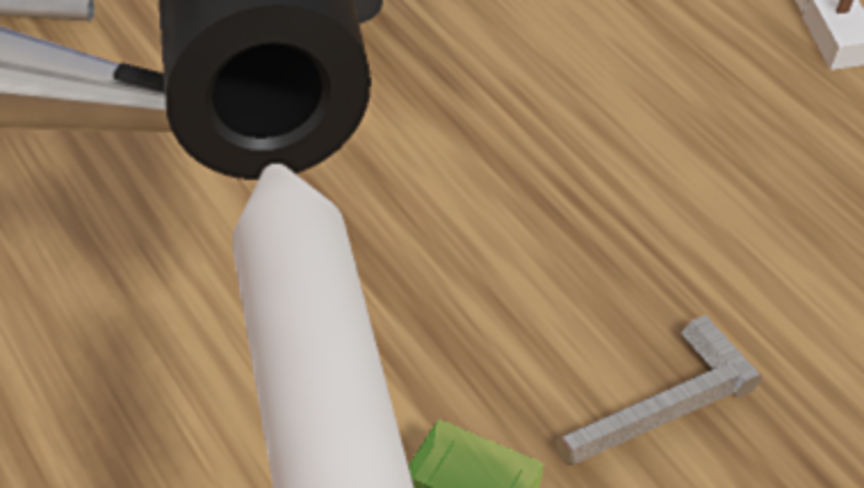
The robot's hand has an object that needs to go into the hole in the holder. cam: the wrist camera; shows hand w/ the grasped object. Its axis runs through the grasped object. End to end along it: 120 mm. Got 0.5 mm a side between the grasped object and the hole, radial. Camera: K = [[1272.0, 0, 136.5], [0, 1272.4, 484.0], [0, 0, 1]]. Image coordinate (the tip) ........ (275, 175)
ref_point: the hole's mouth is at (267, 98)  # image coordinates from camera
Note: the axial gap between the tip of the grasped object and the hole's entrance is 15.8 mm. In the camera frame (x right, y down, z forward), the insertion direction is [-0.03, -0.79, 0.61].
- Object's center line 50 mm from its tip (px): (320, 385)
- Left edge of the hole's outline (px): (213, 108)
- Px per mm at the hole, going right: 5.8
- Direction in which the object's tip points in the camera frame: [-0.06, -0.77, 0.64]
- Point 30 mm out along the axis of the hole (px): (284, 211)
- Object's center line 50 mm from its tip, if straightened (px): (307, 394)
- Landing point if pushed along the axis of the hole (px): (266, 118)
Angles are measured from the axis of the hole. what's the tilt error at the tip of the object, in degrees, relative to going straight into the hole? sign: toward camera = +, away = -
-2°
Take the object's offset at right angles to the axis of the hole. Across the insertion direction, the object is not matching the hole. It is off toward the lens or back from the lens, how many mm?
Back from the lens, 4.1 mm.
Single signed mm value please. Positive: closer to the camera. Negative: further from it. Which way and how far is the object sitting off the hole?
-4.1
